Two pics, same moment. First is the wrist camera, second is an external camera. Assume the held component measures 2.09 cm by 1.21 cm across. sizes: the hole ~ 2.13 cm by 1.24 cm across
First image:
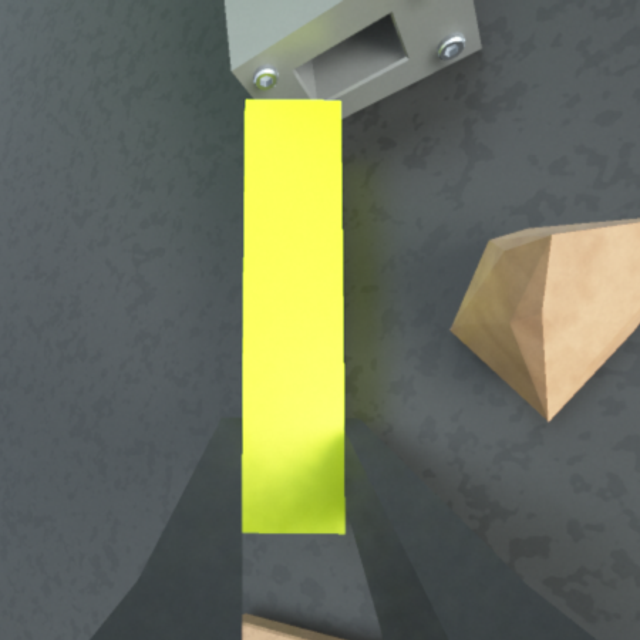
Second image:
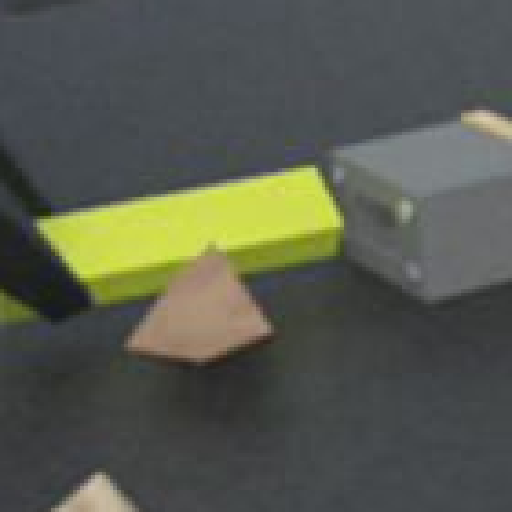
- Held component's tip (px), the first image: (290, 119)
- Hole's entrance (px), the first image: (350, 65)
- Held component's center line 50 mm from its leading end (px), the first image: (290, 328)
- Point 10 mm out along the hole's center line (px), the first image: (356, 104)
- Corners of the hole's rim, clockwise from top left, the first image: (295, 71), (390, 15), (406, 59), (317, 106)
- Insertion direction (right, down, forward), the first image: [-0.09, -0.98, 0.16]
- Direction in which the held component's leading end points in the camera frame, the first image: [0.01, -1.00, 0.10]
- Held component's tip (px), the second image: (325, 210)
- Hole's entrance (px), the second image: (373, 224)
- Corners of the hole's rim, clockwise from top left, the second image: (351, 191), (392, 212), (395, 257), (355, 235)
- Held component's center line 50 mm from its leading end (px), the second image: (151, 245)
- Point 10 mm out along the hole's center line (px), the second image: (340, 232)
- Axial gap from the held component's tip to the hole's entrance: 6 mm
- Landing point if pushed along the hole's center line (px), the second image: (345, 205)
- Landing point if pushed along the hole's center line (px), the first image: (287, 96)

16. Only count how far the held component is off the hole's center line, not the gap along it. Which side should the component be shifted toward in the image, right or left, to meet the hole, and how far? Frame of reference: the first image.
Right, 15 mm

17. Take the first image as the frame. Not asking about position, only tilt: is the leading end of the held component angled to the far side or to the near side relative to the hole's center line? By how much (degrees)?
Near side, 2 degrees

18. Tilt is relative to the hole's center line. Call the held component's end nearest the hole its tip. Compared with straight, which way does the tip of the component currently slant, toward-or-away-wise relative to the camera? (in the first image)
Toward the camera

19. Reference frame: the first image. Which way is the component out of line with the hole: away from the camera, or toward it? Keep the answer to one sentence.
It is out of line away from the camera.

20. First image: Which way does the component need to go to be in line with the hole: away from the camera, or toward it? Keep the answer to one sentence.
It needs to go toward the camera.

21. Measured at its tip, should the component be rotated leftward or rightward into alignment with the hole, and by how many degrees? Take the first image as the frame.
Leftward, 6°

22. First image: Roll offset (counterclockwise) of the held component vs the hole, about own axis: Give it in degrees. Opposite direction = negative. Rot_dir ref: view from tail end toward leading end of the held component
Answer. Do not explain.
-32

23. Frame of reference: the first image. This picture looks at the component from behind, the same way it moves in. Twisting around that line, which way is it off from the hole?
Clockwise.

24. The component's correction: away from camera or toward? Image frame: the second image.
Toward the camera.
